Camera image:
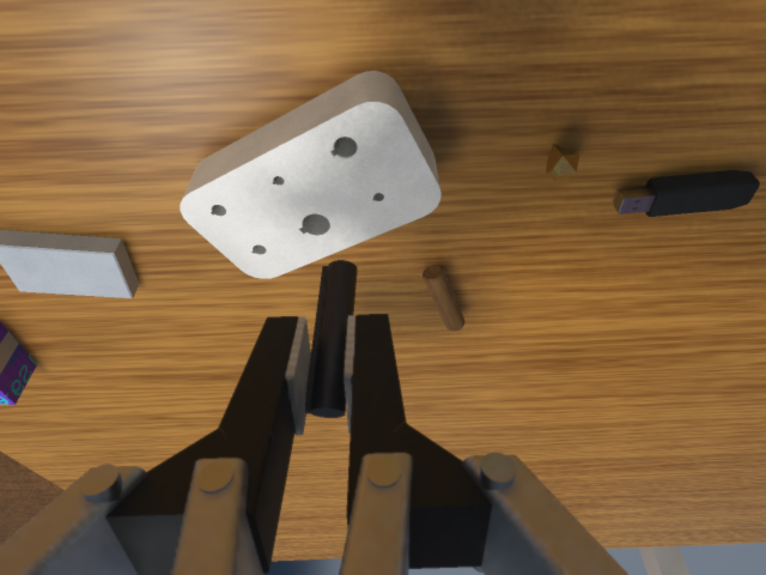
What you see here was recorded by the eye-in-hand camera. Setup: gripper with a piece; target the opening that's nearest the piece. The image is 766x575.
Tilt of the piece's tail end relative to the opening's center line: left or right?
left
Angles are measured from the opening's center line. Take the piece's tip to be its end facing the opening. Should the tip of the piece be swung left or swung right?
It should be swung left.
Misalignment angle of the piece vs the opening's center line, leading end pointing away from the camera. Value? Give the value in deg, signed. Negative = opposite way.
-11
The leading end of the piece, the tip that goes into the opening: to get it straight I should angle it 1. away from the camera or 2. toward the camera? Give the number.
1
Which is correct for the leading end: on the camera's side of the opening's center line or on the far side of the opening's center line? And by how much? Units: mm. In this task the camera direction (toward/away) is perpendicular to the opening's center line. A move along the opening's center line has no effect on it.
0 mm
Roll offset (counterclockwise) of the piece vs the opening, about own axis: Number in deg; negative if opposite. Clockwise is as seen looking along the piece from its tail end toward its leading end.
-27
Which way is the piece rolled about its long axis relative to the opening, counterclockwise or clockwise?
clockwise
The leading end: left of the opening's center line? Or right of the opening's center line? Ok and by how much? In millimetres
1 mm right
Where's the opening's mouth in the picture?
[345, 147]
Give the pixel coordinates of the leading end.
[342, 268]
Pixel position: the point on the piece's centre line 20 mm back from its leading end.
[334, 346]
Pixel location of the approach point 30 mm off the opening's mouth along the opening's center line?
[342, 209]
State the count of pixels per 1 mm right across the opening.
3.2
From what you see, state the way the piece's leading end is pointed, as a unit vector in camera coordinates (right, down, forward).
[0.04, -0.85, 0.52]
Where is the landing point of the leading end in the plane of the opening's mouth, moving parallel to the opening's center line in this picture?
[348, 147]
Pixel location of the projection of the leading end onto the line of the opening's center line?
[339, 269]
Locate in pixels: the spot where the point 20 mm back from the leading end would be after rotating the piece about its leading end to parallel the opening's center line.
[339, 338]
